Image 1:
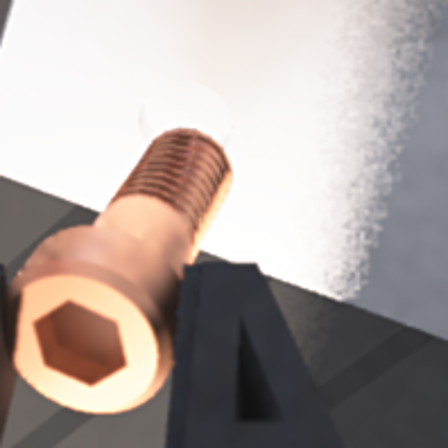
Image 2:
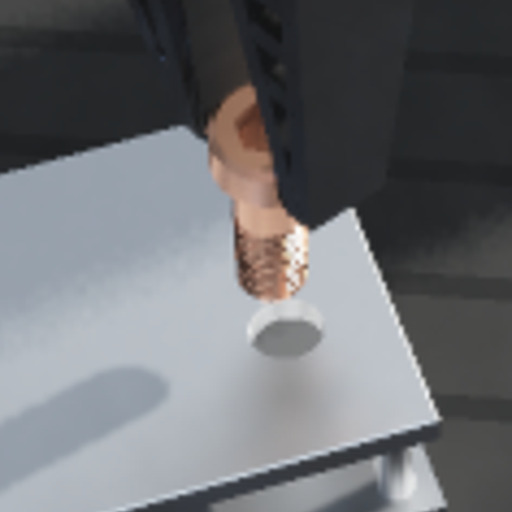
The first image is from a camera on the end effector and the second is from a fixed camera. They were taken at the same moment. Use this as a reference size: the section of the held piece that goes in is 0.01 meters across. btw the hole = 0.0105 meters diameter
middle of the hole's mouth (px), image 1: [185, 123]
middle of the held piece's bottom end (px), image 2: [272, 272]
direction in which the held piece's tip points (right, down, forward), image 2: [0.00, 0.59, 0.81]
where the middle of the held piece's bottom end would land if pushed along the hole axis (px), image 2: [278, 320]
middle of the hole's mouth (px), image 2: [286, 328]
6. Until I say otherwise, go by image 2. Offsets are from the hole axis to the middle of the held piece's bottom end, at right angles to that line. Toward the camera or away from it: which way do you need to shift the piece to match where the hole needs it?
Toward
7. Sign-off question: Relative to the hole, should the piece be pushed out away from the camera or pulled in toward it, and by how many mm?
In toward the camera, 1.6 mm
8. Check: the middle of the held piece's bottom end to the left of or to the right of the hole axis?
left
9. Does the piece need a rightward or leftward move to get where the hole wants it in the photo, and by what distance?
Rightward, 1.0 mm
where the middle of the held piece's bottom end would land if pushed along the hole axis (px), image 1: [202, 124]
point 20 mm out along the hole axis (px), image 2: [275, 233]
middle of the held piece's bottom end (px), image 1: [189, 168]
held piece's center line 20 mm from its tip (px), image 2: [269, 189]
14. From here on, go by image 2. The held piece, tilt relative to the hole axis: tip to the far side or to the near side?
far side
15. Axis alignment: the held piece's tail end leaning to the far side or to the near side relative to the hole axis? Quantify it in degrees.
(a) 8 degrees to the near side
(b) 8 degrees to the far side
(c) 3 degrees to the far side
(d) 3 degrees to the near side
a
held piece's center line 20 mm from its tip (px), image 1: [131, 261]
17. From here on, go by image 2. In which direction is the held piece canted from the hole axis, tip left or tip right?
left
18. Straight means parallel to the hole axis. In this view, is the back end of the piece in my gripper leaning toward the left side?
No
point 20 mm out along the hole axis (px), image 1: [158, 213]
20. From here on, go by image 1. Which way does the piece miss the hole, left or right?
right
